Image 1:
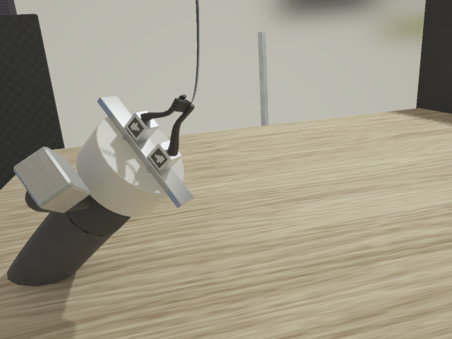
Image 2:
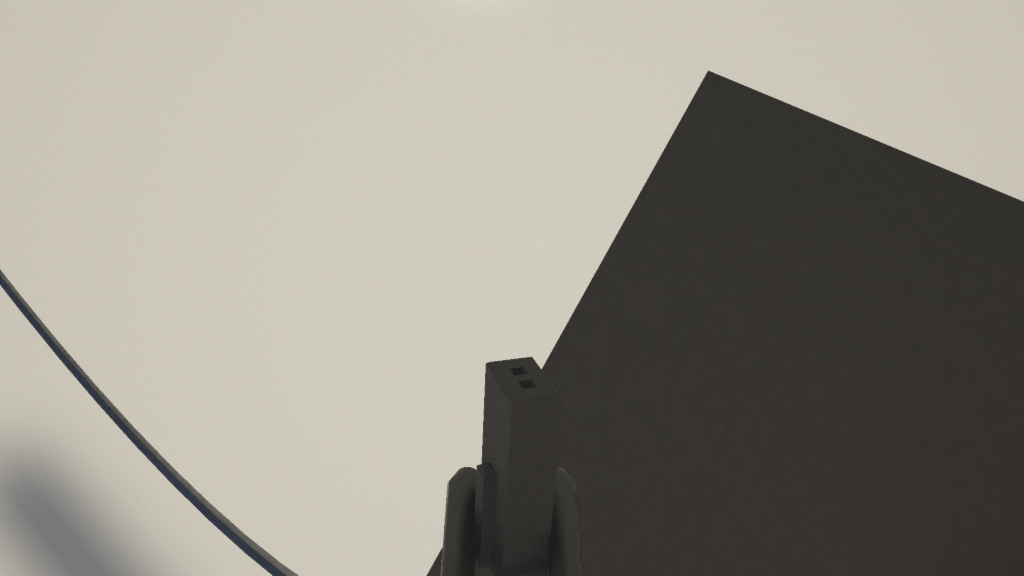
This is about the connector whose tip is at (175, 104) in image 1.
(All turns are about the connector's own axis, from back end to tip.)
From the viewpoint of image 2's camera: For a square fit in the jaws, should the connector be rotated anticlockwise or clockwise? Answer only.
clockwise

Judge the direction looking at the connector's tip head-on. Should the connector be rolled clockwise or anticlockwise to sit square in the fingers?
clockwise
